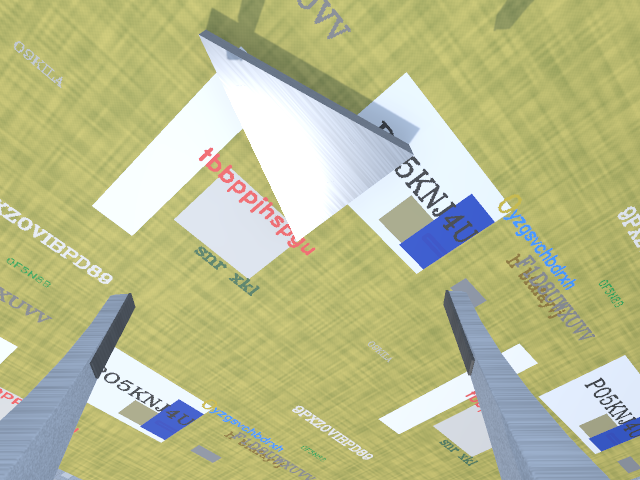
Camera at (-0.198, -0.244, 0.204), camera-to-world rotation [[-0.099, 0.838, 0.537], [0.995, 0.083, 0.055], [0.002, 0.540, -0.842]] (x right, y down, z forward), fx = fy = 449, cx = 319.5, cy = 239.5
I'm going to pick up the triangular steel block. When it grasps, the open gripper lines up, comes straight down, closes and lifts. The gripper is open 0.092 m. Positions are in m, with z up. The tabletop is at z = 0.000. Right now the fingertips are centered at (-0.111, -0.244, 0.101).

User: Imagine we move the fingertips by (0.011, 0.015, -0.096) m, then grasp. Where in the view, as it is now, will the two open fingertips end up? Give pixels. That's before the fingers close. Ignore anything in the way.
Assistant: (235, 192) and (422, 190)

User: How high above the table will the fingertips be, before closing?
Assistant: 0.005 m

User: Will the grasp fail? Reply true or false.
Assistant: true

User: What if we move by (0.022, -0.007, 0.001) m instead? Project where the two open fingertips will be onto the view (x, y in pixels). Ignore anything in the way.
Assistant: (120, 353) and (407, 350)
